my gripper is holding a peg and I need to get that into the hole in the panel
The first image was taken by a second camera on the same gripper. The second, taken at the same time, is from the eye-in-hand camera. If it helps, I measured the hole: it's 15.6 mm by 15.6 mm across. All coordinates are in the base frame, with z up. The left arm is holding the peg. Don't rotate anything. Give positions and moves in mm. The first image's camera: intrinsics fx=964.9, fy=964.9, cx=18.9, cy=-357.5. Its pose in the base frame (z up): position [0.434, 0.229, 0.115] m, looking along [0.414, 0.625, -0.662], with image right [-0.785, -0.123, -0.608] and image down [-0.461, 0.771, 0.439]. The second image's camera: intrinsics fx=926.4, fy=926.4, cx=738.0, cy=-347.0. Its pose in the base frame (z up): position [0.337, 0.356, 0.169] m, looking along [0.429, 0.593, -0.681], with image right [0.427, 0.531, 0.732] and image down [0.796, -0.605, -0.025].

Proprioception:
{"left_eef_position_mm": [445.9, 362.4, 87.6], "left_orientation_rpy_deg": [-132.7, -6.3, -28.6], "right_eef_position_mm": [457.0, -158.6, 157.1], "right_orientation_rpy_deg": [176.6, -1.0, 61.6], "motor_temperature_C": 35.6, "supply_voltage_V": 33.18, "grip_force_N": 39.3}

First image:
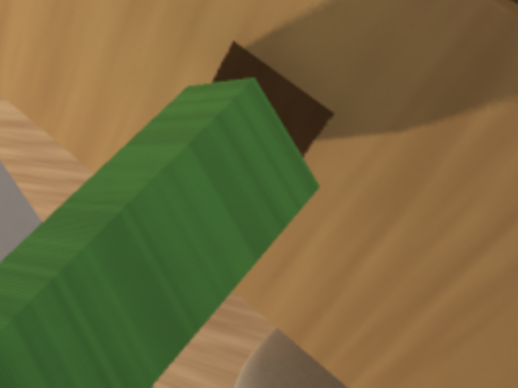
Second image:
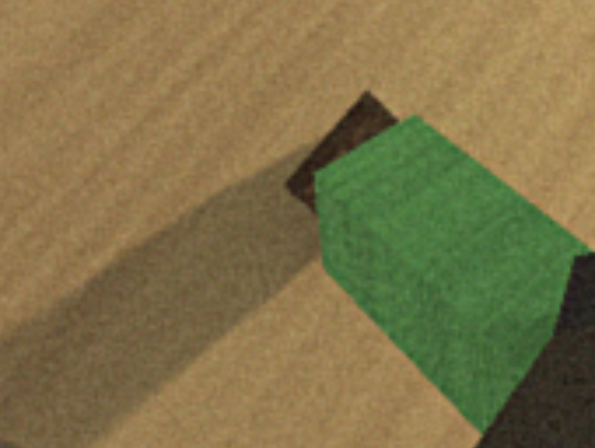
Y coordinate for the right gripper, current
-158.6
